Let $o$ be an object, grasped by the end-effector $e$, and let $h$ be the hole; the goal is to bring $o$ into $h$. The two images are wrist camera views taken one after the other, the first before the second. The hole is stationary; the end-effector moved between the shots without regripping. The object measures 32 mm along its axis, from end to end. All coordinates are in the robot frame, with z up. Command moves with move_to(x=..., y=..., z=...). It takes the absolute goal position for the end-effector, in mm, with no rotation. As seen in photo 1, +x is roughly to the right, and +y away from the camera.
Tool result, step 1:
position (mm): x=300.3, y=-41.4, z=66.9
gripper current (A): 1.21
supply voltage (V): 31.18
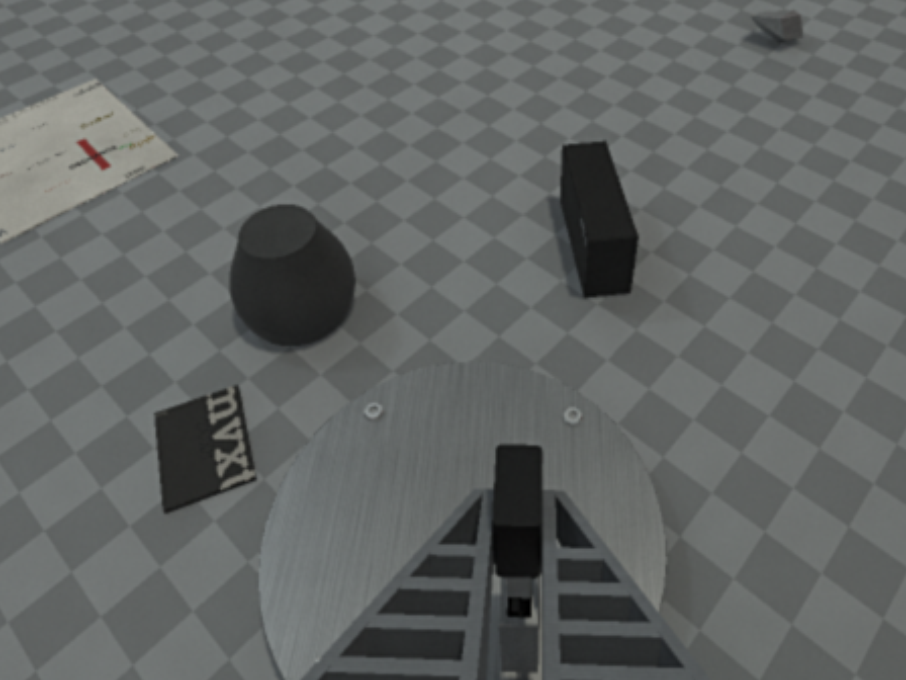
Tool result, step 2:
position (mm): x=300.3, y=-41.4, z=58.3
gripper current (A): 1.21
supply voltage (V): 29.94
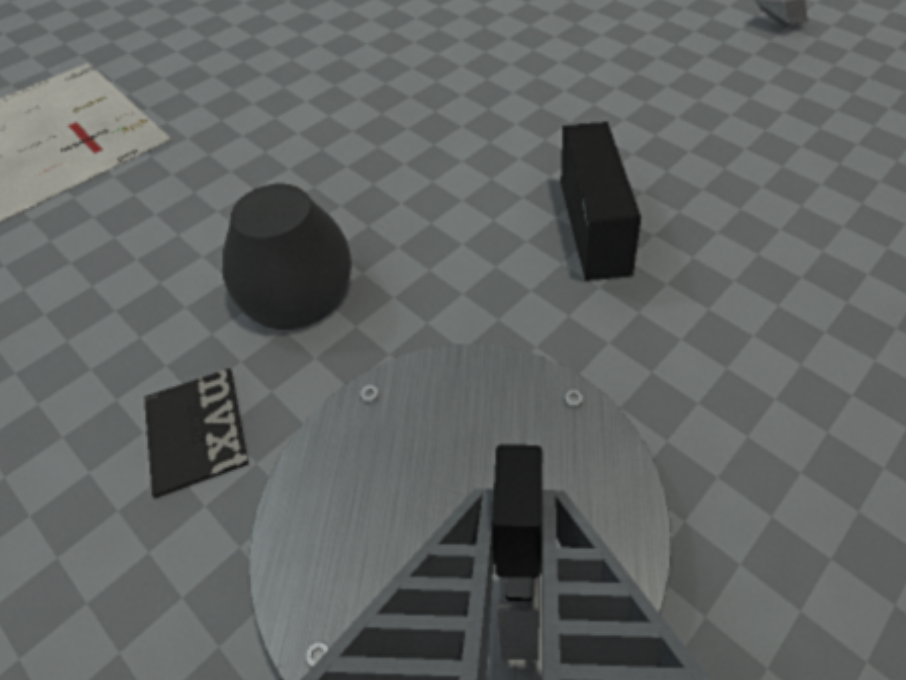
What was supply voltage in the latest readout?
29.94 V
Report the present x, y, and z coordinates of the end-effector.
x=300.3, y=-41.4, z=58.3
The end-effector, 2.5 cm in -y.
move_to(x=300.3, y=-66.4, z=58.3)
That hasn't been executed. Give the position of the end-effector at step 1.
x=300.3, y=-41.4, z=66.9
